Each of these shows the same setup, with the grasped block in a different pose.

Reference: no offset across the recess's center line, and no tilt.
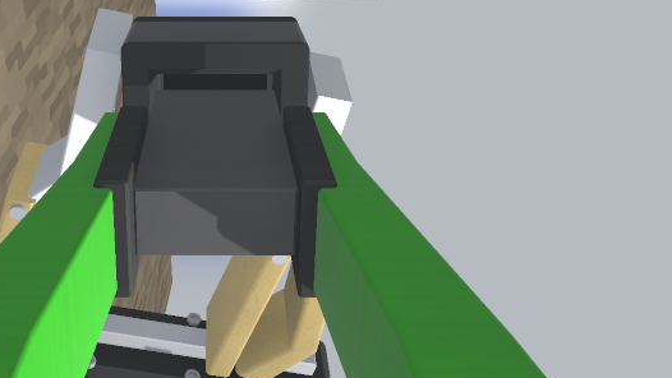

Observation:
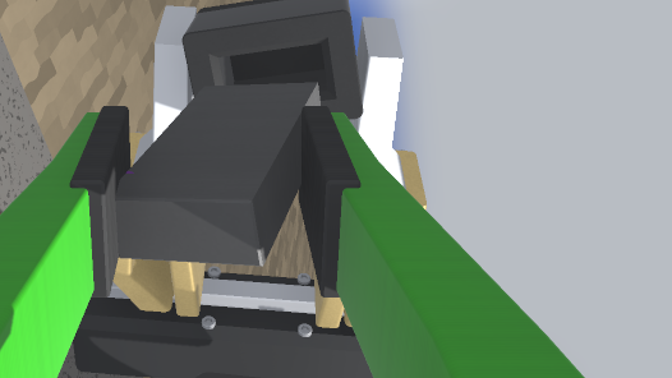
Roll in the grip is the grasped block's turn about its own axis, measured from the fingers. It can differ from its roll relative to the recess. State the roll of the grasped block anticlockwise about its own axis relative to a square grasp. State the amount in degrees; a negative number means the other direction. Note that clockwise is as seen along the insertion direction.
+10
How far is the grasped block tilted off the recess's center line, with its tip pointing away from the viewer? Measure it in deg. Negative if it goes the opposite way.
-5
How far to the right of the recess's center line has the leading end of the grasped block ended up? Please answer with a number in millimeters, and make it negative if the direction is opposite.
-1
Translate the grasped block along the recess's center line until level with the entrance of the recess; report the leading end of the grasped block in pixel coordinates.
[271, 67]

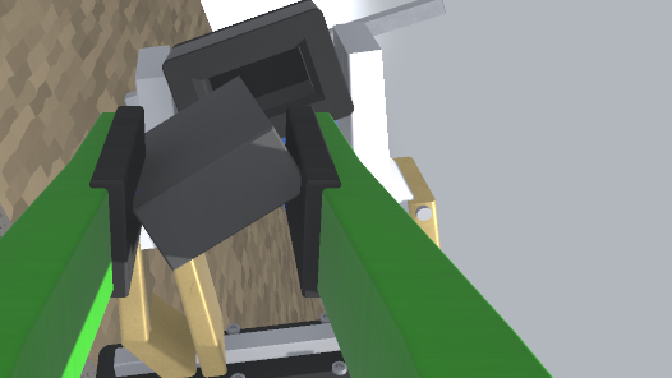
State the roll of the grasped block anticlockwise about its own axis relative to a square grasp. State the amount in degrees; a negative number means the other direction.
+31
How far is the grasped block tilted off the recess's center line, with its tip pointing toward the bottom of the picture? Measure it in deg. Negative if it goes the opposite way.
+2
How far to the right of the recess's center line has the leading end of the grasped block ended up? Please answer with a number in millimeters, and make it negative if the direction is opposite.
-13
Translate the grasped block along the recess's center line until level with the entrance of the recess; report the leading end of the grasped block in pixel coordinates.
[208, 101]

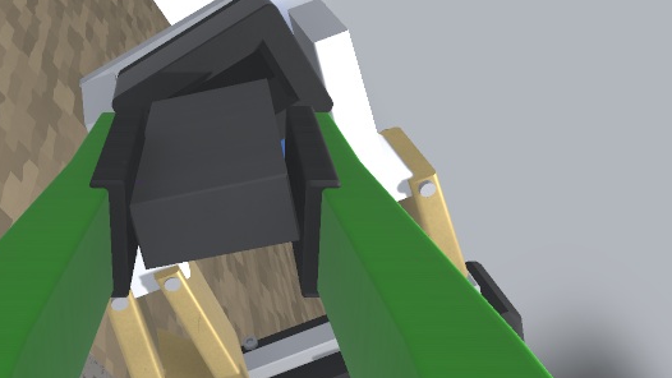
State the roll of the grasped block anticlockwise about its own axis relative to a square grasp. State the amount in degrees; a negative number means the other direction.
+12
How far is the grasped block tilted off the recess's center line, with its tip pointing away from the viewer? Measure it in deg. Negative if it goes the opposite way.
-2
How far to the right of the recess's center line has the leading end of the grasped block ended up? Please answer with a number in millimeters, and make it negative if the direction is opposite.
-3
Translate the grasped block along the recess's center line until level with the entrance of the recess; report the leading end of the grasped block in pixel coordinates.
[214, 110]

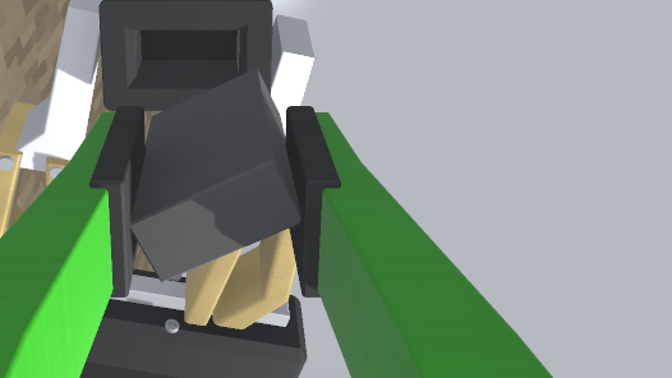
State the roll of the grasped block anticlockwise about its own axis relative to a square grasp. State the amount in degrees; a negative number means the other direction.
+26
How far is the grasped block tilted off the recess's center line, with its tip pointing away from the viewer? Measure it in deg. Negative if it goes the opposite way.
0
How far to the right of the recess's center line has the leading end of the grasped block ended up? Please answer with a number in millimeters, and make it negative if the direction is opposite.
+8
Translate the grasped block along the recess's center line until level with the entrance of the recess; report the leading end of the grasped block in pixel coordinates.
[215, 80]

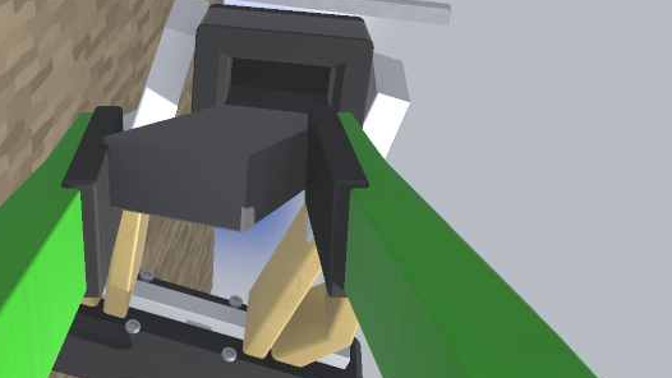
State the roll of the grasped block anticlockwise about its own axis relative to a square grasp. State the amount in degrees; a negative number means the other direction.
-3
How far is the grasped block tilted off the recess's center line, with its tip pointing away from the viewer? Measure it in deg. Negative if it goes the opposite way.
+10
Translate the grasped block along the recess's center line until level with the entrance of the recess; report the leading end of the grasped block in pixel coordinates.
[278, 106]

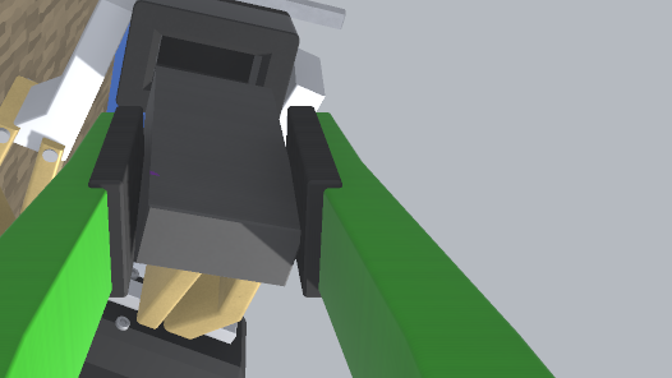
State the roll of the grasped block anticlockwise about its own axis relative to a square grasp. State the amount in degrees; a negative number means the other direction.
-14
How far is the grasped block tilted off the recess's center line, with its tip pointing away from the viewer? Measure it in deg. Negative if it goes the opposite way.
-9
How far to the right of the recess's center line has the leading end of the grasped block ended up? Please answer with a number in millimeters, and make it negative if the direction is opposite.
+1
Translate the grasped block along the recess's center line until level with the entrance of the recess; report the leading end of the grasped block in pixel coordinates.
[209, 64]

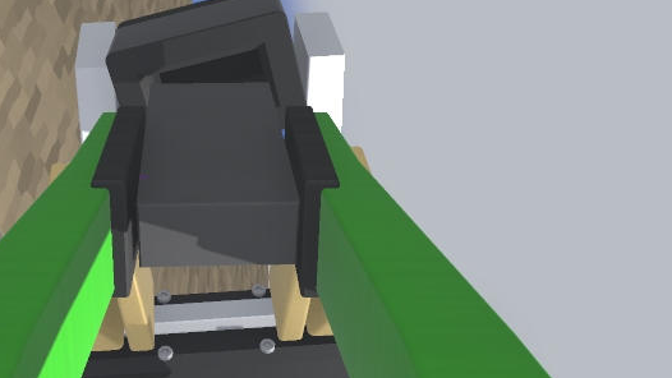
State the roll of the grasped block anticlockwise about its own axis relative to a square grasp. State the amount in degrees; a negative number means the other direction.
0
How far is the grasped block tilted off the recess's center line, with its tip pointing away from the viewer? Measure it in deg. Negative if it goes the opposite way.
-2
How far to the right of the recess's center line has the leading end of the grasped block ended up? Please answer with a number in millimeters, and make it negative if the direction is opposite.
0
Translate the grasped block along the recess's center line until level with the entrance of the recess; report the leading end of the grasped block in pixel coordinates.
[209, 90]
